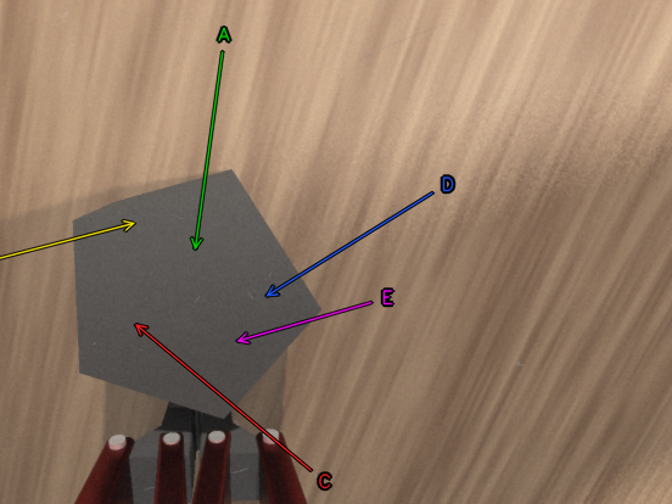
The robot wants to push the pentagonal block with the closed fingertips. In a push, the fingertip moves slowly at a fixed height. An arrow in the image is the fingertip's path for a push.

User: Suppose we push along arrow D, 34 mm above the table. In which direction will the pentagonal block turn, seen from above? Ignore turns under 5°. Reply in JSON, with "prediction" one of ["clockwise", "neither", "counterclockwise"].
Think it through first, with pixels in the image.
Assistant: The push goes from (432, 192) to (267, 295).
In the image, it goes mostly left.
The center of mass is at (192, 280). Projected to the push's height, it's at (190, 292).
The push's line passes below the center of mass.
Pushing left, below the center of mass, turns it clockwise.
Answer: {"prediction": "clockwise"}
